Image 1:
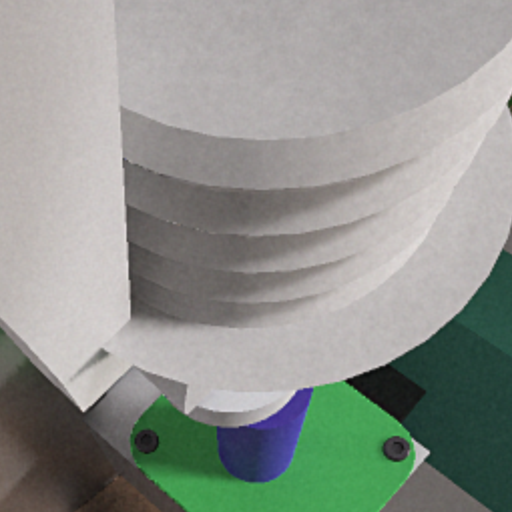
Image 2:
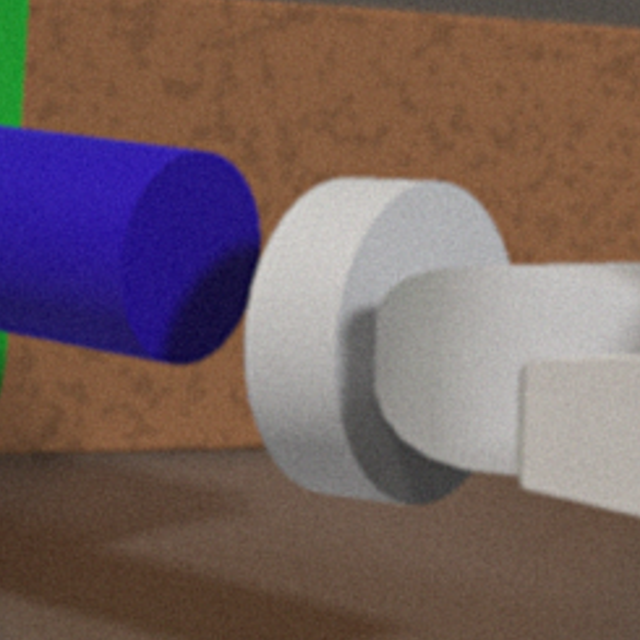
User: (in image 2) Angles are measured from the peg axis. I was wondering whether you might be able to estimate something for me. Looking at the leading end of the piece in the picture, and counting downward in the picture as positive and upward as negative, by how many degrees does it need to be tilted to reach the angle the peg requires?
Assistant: -4.1°
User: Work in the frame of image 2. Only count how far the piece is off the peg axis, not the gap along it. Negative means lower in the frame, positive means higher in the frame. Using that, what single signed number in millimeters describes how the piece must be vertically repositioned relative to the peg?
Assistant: +3.9 mm
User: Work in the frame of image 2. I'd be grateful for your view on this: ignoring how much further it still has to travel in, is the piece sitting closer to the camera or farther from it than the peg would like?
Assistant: farther
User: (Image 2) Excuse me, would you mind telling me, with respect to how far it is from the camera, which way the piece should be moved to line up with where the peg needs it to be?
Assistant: Nearer the camera
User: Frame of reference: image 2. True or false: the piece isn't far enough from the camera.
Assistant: False
